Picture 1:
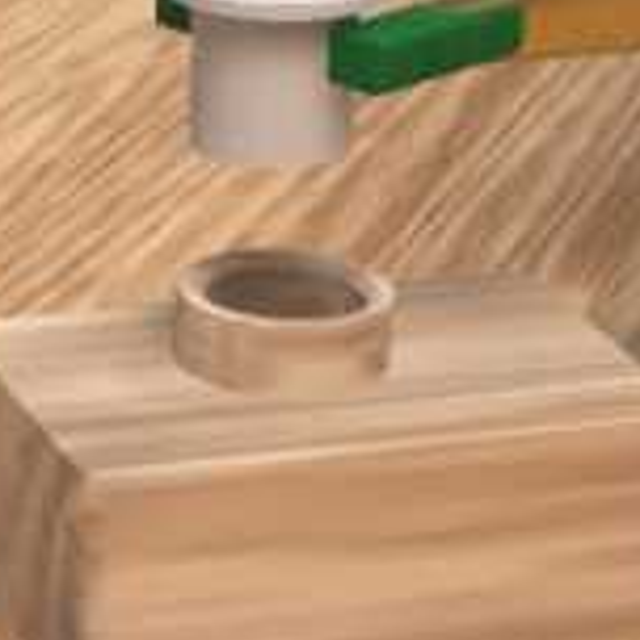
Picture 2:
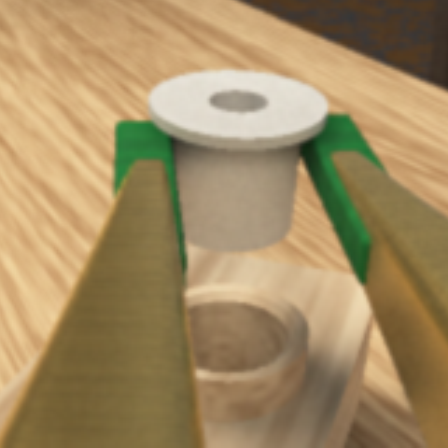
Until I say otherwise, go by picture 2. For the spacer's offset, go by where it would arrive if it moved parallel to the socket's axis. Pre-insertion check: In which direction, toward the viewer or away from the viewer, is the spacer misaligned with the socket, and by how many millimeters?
Away from the viewer, 4 mm

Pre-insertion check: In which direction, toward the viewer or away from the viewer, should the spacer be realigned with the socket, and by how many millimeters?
Toward the viewer, 4 mm
